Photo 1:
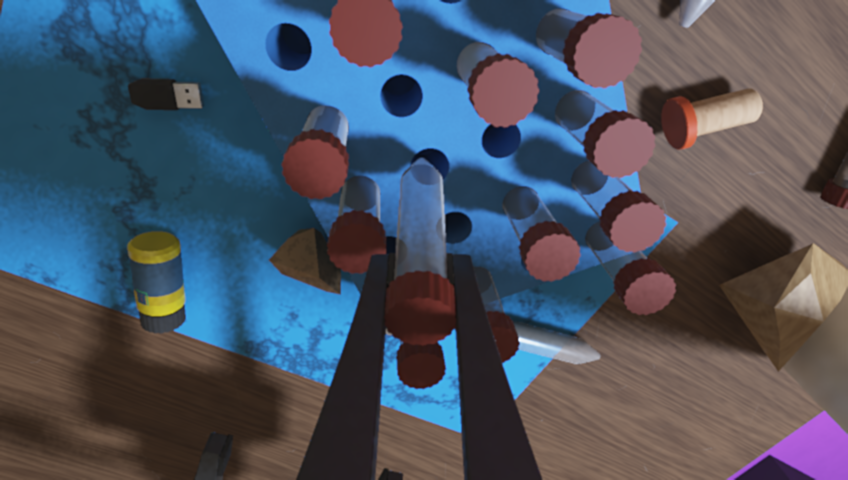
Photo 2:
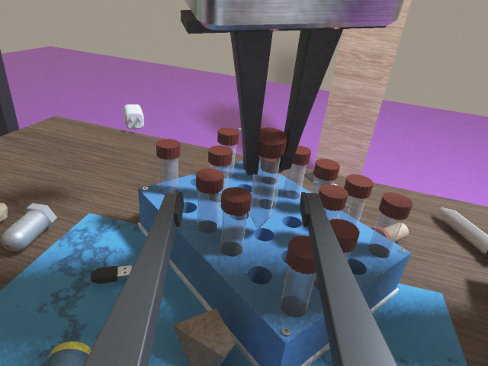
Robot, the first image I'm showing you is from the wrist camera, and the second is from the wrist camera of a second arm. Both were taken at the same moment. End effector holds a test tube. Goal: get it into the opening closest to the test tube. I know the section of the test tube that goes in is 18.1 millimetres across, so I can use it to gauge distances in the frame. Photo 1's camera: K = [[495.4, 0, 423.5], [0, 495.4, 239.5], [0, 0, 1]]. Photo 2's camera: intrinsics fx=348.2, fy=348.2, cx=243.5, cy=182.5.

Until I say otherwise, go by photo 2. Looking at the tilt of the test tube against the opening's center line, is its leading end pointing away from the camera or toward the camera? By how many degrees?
11.6 degrees away

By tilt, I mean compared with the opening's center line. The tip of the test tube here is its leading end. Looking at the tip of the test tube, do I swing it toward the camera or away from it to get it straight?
Toward

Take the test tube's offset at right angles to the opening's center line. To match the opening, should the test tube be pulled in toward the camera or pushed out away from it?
Pulled in

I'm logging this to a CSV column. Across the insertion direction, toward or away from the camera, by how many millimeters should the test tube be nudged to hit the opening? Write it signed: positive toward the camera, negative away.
2.4
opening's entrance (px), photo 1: (429, 166)
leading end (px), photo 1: (421, 162)
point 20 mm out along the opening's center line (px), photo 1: (434, 183)
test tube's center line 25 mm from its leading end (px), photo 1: (421, 194)
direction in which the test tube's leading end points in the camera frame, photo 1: [0.00, -0.65, 0.76]
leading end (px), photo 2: (258, 226)
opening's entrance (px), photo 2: (263, 234)
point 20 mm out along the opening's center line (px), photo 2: (266, 215)
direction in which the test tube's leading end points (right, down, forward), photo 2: [-0.07, 0.75, 0.65]
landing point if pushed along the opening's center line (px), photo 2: (257, 231)
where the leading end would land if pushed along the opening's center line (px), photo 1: (420, 157)

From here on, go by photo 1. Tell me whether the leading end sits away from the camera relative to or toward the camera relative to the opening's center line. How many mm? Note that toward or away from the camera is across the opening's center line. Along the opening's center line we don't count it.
5.5 mm toward

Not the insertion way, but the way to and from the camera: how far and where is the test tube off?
5.5 mm too close to the camera

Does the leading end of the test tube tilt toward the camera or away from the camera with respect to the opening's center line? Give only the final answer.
toward

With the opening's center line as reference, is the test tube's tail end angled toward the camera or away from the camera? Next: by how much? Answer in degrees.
9.5 degrees away

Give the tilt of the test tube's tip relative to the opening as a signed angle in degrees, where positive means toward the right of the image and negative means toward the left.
+6.7°

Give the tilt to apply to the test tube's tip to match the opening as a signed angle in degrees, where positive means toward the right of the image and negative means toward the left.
-6.7°
